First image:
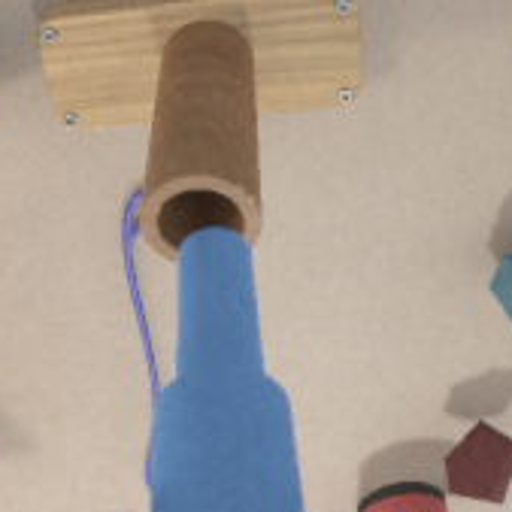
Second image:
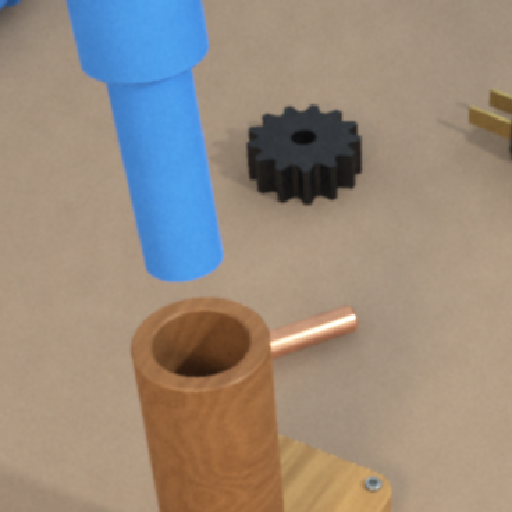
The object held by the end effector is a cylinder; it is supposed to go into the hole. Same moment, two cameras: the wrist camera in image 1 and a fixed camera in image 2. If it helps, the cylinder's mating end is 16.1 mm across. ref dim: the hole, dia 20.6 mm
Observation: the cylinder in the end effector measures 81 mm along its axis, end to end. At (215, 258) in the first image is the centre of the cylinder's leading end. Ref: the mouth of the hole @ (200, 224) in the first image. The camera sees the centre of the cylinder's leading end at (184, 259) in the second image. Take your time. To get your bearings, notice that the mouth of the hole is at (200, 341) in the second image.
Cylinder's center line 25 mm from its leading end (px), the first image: (218, 336)
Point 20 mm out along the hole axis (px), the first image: (197, 284)
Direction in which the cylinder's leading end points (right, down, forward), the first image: [-0.04, -0.50, 0.87]
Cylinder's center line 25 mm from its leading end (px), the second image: (163, 150)
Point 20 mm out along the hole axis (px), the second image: (190, 267)
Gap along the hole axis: 17.2 mm
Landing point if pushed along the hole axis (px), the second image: (192, 322)
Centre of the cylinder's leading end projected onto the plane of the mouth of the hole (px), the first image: (216, 207)
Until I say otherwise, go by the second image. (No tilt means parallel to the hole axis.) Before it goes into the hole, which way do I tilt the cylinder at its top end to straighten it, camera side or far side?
Camera side
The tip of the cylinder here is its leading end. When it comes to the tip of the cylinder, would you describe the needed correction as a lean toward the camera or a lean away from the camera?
Away
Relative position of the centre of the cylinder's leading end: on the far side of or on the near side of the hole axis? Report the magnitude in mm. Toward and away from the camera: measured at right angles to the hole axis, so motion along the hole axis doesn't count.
Far side, 6.3 mm
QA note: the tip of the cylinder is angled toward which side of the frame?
Right
